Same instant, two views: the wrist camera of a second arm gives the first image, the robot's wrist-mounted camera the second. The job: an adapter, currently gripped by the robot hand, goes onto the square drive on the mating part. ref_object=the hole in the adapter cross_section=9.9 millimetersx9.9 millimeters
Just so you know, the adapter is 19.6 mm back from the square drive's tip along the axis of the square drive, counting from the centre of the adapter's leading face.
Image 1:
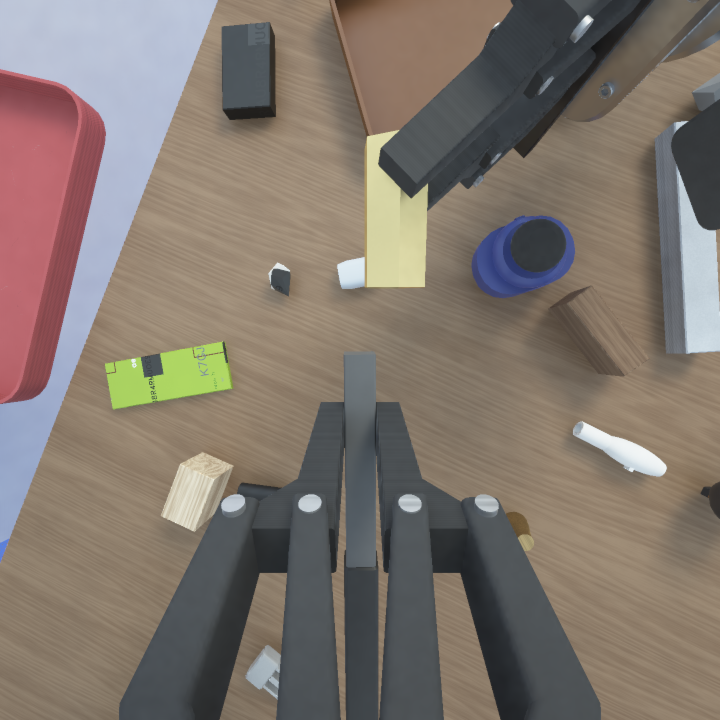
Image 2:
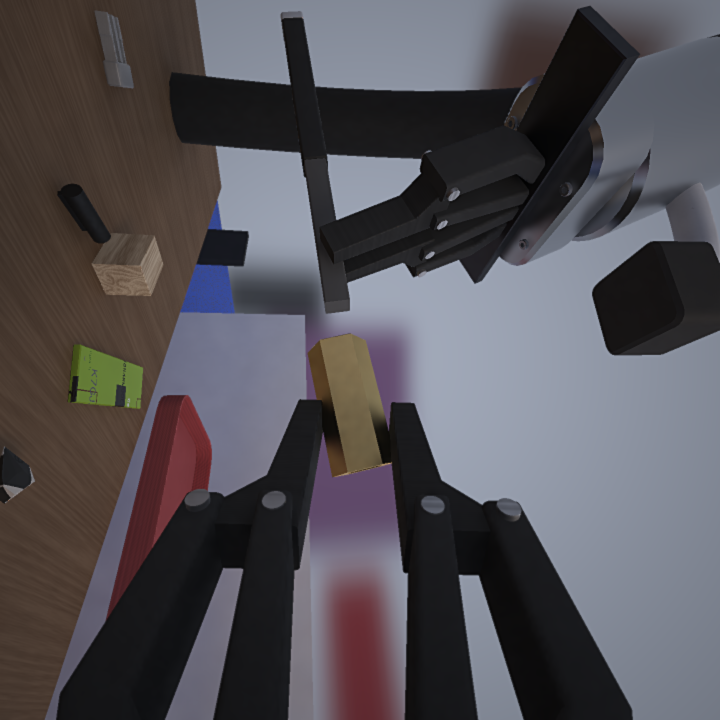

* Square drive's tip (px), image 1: (359, 352)
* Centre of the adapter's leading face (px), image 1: (393, 288)
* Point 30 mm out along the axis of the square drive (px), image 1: (358, 252)
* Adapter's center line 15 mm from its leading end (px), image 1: (394, 237)
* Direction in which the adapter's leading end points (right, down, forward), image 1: [0.00, 0.98, 0.20]
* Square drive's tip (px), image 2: (337, 306)
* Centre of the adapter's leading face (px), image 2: (336, 345)
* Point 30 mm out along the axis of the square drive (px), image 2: (349, 382)
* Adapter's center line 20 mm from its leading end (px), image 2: (349, 403)
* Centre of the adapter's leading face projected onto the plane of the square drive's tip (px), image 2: (328, 293)
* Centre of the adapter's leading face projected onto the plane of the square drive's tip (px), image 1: (393, 351)
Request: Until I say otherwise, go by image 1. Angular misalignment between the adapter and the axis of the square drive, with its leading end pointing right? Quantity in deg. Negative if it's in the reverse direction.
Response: 0
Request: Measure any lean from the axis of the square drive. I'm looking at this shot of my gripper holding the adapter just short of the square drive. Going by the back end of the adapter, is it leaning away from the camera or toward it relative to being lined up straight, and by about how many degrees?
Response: Toward the camera, 4°
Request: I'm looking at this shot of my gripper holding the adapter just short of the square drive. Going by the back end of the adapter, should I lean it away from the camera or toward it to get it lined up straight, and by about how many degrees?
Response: Away from the camera, 4°
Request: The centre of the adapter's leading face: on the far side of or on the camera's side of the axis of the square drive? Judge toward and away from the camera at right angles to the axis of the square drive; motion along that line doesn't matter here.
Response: Far side
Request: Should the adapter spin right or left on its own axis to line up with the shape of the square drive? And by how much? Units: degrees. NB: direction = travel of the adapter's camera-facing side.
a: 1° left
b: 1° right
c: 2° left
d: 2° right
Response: c
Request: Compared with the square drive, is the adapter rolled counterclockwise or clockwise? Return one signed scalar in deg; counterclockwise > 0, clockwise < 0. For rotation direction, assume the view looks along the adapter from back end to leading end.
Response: 2
